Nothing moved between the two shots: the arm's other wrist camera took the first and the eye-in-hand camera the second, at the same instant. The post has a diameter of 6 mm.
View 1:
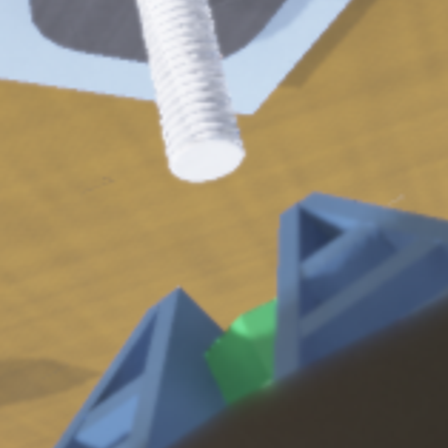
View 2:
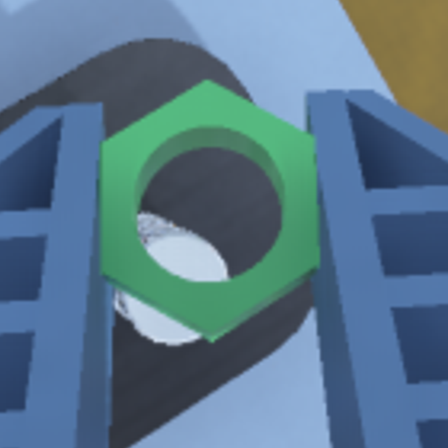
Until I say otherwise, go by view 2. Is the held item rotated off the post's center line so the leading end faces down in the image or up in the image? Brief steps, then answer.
Leading end at (210, 219)
10 mm back along its center line: (208, 184)
If it were straight, that would be at (249, 234)
The difference has a component of 50.5 px up in the image
At about 24.69 px/mm, that's 50.5 / 24.69 = 2.0 mm
Its rear end leans asin(2.0 / 10) = 12° that way, so its leading end points down in the image
So: Down
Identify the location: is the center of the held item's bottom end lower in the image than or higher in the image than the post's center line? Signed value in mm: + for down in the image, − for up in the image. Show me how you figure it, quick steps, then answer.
Leading end at (210, 219), post at (176, 288)
Gap along the axis ≈ 12.1 mm
Pushed straight on, it lands at (173, 204)
Its miss has a component of 83.7 px up in the image
Scale that way ≈ 19.08 px/mm
Offset = 83.7 / 19.08 = 4.4 mm
So: -4.4
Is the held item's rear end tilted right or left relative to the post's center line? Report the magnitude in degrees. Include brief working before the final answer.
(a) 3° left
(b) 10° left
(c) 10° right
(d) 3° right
Leading end at (210, 219)
10 mm back along its center line: (208, 184)
If it were straight, that would be at (249, 234)
The difference has a component of 40.0 px left
At about 23.71 px/mm, that's 40.0 / 23.71 = 1.7 mm
Its rear end leans asin(1.7 / 10) = 10° that way, so its leading end points right
So: b
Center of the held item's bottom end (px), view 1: (270, 318)
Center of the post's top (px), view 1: (207, 162)
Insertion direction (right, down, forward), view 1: [-0.26, -0.78, 0.57]
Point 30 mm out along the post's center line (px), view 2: (295, 374)
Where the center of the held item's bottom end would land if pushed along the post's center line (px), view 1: (238, 180)
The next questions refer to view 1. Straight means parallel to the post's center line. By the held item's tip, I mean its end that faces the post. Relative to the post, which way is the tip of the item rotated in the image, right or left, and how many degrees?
Left, 14 degrees
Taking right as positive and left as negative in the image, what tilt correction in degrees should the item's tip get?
14°
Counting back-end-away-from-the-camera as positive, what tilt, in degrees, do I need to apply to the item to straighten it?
-7 degrees
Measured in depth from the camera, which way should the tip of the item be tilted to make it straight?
Away from the camera
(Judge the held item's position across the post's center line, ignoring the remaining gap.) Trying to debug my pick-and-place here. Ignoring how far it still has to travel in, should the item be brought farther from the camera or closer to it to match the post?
Closer
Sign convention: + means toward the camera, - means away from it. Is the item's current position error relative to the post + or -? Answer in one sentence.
The error is -.
